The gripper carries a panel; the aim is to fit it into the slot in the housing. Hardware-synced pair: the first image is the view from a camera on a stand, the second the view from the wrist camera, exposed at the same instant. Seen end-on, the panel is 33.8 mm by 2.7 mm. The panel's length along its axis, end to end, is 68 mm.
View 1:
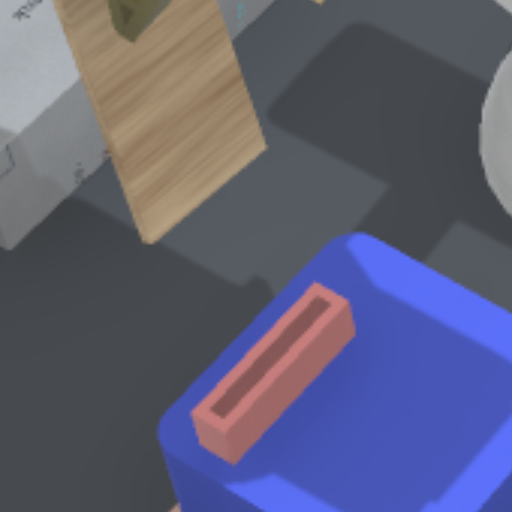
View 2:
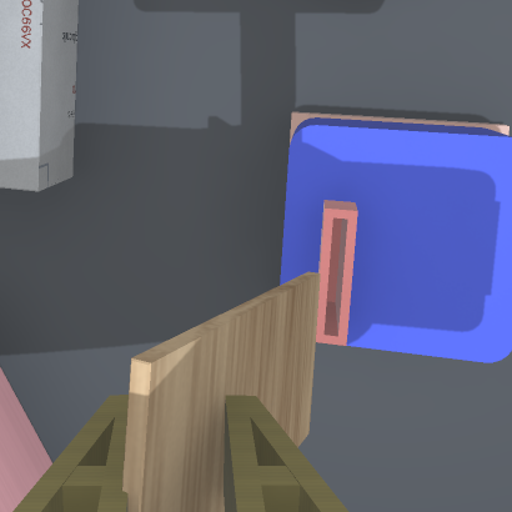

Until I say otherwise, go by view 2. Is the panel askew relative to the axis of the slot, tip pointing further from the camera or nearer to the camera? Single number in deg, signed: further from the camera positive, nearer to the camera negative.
10
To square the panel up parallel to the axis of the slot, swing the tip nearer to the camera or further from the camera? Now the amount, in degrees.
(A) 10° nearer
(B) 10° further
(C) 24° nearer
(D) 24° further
A
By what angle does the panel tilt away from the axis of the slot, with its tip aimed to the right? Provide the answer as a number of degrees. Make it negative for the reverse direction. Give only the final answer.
16
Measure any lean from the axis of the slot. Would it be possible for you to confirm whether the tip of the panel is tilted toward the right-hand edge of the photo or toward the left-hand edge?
It is tilted toward the right-hand edge.
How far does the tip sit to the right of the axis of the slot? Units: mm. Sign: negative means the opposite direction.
-7.0
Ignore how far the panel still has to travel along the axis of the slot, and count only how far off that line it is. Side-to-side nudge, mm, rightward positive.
7.0 mm
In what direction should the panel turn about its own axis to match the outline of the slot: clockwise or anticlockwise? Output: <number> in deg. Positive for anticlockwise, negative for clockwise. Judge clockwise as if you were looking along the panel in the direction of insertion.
-1
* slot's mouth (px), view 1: [271, 356]
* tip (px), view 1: [206, 194]
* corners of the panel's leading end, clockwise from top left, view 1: [142, 242], [257, 145], [267, 148], [152, 245]
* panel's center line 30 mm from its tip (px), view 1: [160, 68]
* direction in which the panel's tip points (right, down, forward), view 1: [0.20, 0.80, 0.56]
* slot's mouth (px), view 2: [335, 277]
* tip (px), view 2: [309, 351]
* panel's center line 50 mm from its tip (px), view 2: [203, 445]
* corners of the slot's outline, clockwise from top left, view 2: [333, 217], [347, 219], [338, 336], [324, 334]
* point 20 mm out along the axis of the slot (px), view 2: [338, 303]
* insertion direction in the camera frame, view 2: [0.18, -0.13, 0.98]
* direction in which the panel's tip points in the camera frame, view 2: [0.45, 0.03, 0.89]
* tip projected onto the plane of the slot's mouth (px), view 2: [310, 276]
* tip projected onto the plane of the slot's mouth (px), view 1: [244, 342]
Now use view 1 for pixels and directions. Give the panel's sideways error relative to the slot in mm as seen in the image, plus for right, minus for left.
-4.6 mm
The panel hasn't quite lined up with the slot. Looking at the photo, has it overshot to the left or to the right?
It has overshot to the left.
